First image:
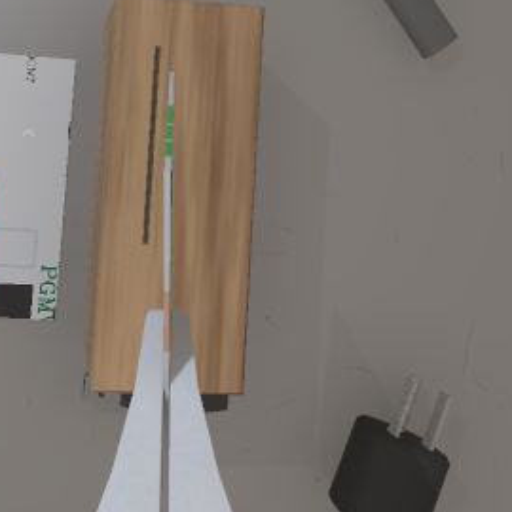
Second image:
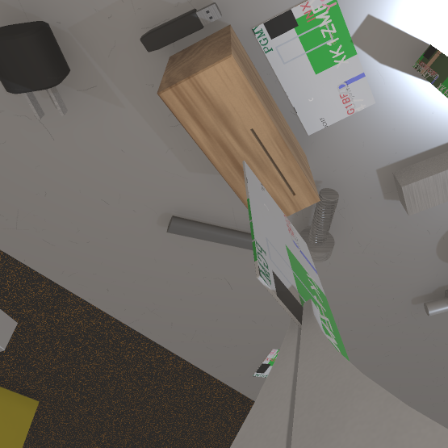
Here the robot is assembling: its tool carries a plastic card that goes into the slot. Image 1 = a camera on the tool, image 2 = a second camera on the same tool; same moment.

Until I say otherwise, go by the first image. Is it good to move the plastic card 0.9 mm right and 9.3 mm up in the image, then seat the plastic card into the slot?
No. Swing the plastic card's tail end 8 degrees right and 12 degrees up in the image, pivoting on its leading end. Roll it 4 degrees clockwise, as seen from its tail end. Then make that move, and push it straight in.
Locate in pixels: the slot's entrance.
(151, 144)
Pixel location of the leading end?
(171, 189)
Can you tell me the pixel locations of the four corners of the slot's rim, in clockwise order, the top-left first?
(155, 50), (160, 50), (148, 240), (143, 240)
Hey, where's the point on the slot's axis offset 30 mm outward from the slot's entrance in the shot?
(166, 147)
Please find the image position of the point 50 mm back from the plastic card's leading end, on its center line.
(169, 269)
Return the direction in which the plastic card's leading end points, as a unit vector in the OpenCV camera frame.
[-0.01, -0.15, 0.99]
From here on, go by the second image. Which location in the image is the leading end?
(276, 204)
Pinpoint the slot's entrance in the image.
(274, 164)
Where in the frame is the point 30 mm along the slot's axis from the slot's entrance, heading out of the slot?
(280, 197)
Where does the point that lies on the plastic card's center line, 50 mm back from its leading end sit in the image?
(293, 265)
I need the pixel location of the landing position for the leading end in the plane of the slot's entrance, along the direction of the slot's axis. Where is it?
(267, 152)
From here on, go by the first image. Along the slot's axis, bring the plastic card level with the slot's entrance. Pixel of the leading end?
(148, 178)
